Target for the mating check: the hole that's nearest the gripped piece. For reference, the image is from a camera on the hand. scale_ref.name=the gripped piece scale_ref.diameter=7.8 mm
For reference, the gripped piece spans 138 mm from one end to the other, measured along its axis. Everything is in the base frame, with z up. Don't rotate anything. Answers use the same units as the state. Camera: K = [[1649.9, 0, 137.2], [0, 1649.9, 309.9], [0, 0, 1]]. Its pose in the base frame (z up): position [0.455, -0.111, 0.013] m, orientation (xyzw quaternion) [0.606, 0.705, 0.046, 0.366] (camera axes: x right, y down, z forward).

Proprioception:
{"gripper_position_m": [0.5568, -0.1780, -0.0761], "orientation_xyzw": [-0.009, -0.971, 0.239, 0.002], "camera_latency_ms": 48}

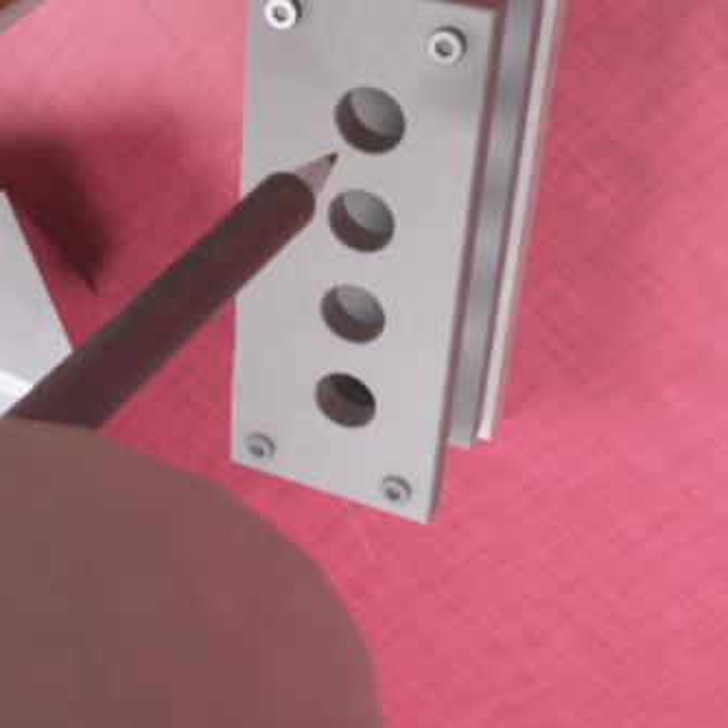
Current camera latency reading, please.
48 ms

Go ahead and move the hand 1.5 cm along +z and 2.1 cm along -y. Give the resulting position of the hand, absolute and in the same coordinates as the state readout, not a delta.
[0.5568, -0.1990, -0.0611]
